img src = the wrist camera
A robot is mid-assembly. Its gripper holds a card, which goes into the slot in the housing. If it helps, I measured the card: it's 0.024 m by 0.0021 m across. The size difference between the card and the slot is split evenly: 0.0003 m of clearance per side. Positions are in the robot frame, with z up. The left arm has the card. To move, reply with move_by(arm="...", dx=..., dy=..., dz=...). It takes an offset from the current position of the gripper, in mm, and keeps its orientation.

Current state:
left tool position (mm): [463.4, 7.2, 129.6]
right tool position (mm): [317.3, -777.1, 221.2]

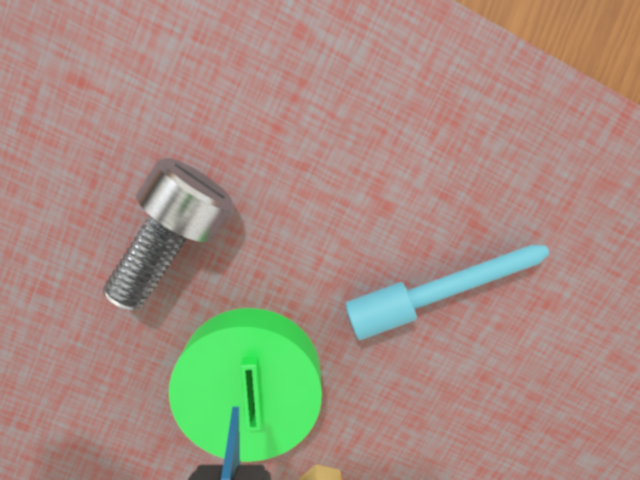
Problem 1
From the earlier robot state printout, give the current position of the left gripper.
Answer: [463.4, 7.2, 129.6]

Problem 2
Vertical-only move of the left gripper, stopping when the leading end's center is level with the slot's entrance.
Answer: move_by(arm="left", dx=0.0, dy=0.0, dz=-32.1)

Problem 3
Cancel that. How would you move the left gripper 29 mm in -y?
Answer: move_by(arm="left", dx=0.0, dy=-29.0, dz=0.0)
